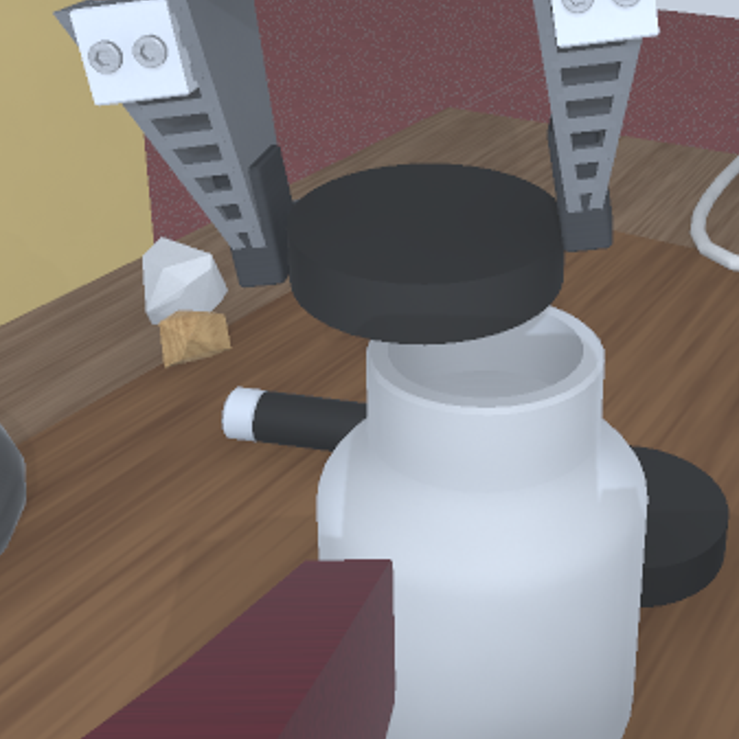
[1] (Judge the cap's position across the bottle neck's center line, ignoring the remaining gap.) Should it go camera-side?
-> Yes.

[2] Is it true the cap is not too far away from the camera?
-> No

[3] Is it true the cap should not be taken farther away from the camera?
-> Yes

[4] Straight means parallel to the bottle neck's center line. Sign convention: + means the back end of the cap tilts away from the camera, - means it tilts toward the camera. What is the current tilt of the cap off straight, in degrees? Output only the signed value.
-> -4

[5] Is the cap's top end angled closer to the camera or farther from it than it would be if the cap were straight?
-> It's angled closer to the camera.

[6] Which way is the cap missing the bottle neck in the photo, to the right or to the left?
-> It's missing it to the left.

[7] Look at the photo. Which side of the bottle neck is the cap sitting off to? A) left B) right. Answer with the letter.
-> A
